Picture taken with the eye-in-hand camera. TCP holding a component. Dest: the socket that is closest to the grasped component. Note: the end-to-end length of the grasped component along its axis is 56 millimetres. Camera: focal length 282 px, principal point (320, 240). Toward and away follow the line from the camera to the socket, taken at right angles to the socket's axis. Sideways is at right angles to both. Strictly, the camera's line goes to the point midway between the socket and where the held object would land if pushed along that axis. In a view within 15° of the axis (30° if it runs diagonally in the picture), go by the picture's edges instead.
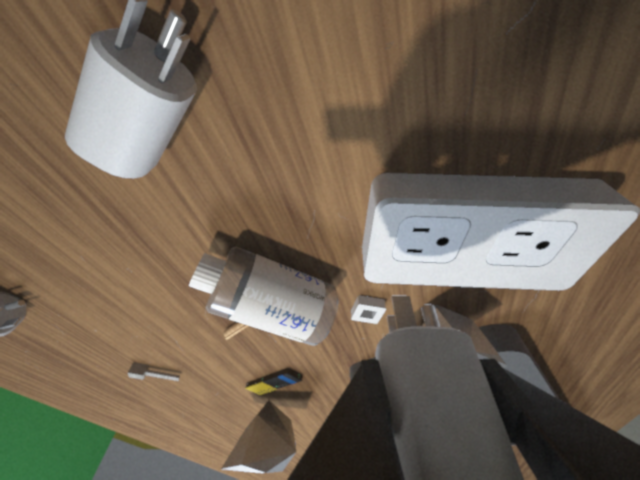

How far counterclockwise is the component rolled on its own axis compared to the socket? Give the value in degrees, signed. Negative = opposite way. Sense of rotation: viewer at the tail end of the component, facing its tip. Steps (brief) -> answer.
Across its tip, its midline runs from (389, 306) to (433, 306)
Matched to the socket, that would run from (389, 305) to (433, 307)
So it's rolled about 2° counterclockwise
Answer: 2
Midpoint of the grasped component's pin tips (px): (411, 306)
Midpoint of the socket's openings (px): (429, 241)
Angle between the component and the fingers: 27 degrees
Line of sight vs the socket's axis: 45 degrees
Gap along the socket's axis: 32.7 mm
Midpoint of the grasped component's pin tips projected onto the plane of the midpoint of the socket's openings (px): (397, 246)
